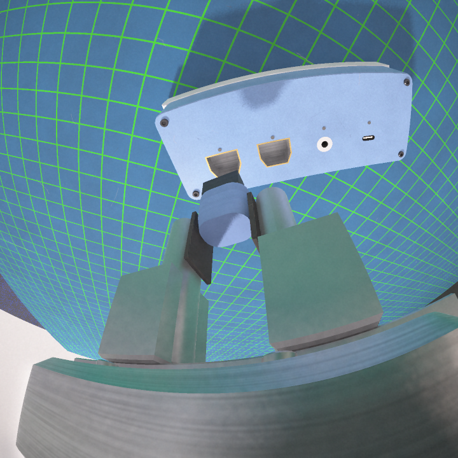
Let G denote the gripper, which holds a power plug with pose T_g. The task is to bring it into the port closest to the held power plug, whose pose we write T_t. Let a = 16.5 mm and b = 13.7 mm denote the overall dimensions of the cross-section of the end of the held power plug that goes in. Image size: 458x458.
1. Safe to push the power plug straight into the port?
Not yet. Twist the power plug 8° clockwise, as seen from its back end. Move the power plug 0.0006 m left and 0.0038 m away from the camera. Then guide it straight in.
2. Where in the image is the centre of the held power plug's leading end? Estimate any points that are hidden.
(226, 187)
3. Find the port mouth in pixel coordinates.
(224, 164)
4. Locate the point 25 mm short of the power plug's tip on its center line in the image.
(226, 225)
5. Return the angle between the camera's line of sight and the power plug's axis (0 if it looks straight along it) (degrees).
34°
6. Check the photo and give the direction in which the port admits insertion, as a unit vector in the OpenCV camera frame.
[-0.01, -0.70, 0.71]
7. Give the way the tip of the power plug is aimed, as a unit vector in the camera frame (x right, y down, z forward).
[-0.01, -0.70, 0.71]
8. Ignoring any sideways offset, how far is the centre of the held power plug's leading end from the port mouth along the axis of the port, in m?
0.0286 m
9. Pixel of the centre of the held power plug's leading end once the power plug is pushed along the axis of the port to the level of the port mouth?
(226, 158)
